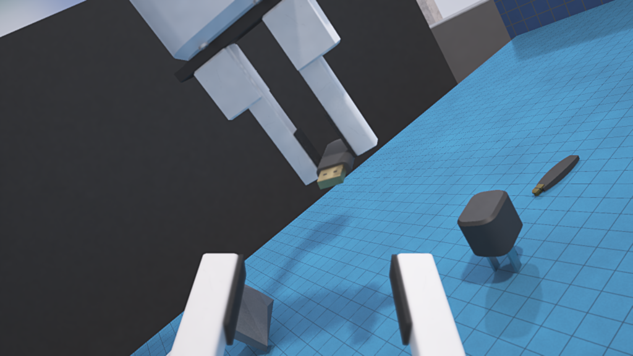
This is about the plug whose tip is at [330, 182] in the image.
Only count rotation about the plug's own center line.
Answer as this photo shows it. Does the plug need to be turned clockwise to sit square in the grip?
No
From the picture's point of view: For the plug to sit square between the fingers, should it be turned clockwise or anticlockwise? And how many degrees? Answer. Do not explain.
Anticlockwise, 13°
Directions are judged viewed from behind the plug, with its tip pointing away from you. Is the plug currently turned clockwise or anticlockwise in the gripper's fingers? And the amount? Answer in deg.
Anticlockwise, 13°
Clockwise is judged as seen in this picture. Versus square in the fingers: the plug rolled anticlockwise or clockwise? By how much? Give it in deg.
Clockwise, 13°
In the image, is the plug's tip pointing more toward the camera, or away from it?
Toward
